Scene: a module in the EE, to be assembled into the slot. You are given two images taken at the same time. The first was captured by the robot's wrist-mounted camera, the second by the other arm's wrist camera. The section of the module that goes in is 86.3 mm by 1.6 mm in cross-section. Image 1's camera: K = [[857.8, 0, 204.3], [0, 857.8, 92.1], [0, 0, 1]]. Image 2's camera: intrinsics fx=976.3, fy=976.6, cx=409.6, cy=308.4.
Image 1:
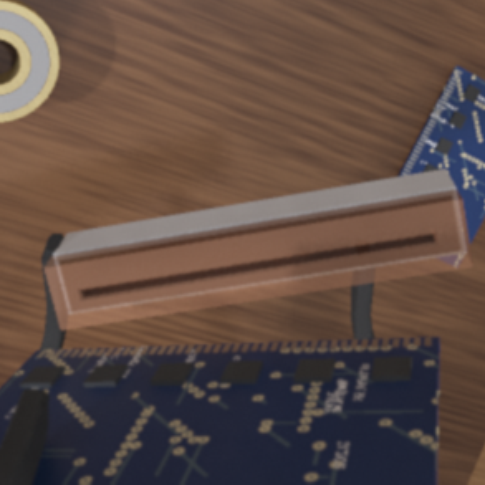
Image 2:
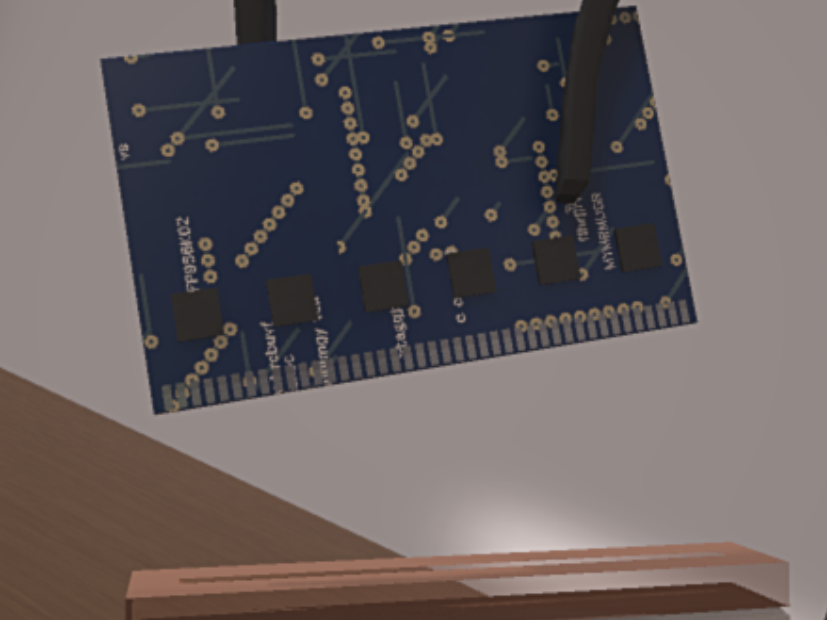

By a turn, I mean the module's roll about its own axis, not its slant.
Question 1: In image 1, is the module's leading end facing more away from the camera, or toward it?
away
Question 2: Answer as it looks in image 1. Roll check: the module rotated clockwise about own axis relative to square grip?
no
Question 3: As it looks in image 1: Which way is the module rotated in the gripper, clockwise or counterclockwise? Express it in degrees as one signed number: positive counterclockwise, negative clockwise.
+14
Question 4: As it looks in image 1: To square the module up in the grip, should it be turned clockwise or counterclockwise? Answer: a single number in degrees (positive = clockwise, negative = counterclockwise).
+14
